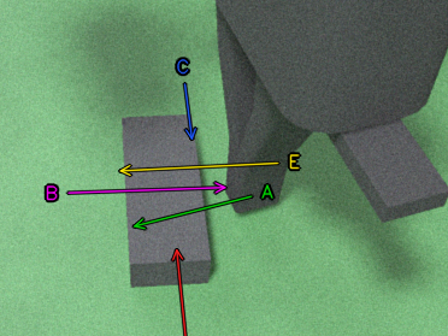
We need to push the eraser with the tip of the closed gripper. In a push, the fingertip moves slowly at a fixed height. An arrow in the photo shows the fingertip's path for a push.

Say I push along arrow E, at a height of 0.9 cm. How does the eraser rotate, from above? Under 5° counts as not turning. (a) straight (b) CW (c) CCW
c
